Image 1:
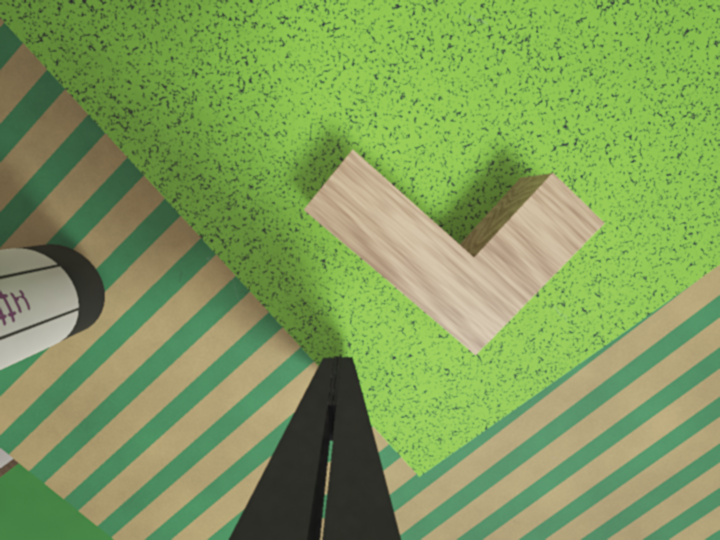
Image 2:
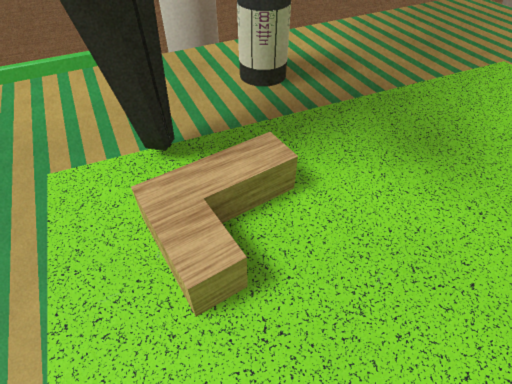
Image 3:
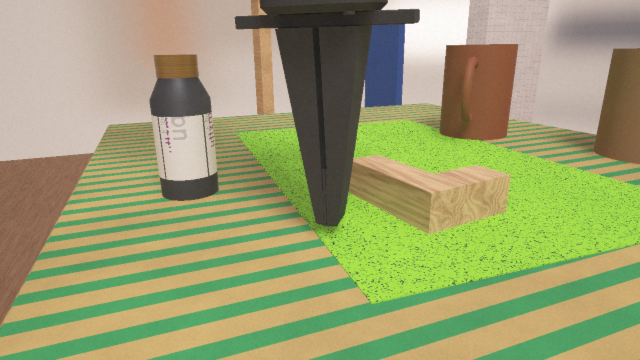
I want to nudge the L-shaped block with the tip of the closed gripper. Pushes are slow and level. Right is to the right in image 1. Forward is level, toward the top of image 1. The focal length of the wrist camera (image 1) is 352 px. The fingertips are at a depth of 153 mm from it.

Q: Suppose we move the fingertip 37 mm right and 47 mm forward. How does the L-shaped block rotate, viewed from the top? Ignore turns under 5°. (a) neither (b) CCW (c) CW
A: a

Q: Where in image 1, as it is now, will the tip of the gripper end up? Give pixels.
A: (427, 262)
